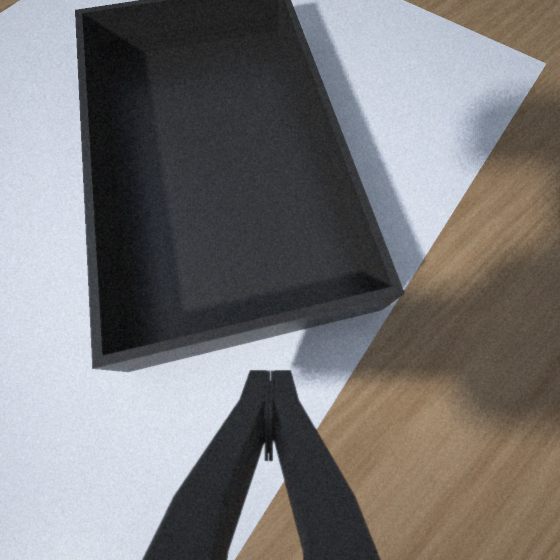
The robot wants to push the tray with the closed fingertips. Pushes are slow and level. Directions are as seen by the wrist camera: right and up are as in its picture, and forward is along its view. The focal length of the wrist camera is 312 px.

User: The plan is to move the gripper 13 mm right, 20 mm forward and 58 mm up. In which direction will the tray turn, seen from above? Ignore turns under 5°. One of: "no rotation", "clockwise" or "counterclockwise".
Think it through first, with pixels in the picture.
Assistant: The push goes from (270, 389) to (300, 243).
In the picture, it goes mostly up.
The center of mass is at (218, 156). Projected to the push's height, it's at (212, 133).
The push's line passes right of the center of mass.
Pushing up, right of the center of mass, turns it counterclockwise.
Answer: counterclockwise

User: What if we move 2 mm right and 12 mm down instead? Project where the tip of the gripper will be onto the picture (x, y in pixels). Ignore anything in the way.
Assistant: (276, 420)

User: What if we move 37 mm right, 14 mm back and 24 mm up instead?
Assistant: (377, 332)

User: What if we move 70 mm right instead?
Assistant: (453, 389)
